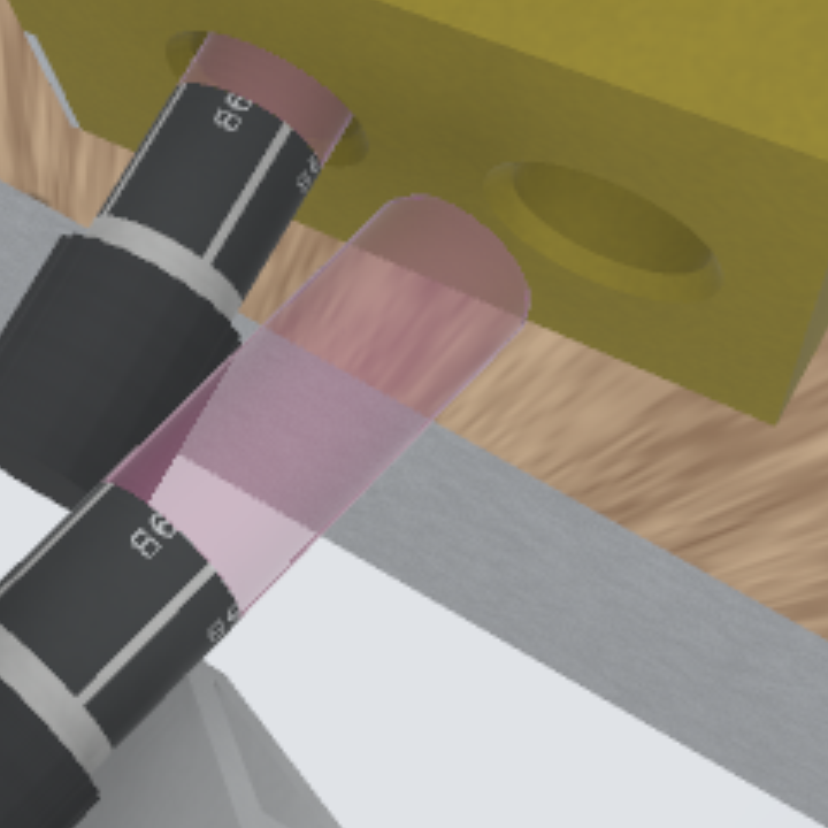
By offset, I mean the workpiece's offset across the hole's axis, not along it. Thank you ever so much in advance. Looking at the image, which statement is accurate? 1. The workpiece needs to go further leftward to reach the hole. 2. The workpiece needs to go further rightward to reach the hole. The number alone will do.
2

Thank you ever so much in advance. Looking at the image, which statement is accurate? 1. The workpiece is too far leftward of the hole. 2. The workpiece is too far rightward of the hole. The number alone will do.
1

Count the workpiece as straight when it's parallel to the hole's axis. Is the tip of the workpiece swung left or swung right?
It's swung right.

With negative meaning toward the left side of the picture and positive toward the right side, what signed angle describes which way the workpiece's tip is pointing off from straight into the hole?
+13°

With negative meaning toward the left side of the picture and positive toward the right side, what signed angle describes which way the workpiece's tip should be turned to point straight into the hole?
-13°

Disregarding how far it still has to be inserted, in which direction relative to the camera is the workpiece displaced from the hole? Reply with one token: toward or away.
toward

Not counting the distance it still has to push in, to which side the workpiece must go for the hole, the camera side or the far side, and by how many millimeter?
To the far side, 2 mm.

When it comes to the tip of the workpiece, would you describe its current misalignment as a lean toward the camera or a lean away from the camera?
Away

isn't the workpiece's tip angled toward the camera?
no

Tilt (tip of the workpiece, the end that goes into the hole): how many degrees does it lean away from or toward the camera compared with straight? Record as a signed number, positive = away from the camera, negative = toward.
8°
